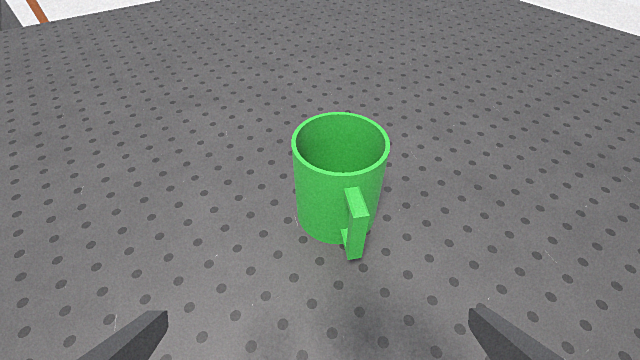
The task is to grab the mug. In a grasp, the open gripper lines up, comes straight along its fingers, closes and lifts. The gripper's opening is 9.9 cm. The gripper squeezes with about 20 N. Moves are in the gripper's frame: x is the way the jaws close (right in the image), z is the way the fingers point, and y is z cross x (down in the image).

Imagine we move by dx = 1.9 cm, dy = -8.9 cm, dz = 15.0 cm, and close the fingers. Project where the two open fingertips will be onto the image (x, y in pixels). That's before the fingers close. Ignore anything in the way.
(277, 99) and (406, 99)

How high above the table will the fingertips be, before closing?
12.6 cm

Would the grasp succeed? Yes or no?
No
